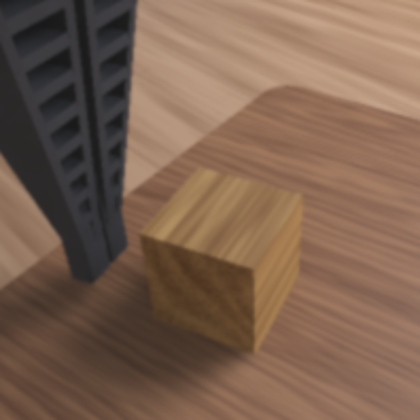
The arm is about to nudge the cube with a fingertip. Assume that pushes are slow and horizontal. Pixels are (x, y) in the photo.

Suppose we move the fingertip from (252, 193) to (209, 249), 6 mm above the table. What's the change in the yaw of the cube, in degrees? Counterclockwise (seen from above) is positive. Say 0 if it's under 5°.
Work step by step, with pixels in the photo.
In the photo, it goes mostly down.
The center of mass is at (226, 257). Projected to the push's height, it's at (227, 282).
The push's line passes left of the center of mass.
Pushing down, left of the center of mass, turns it counterclockwise.
Answer: 22
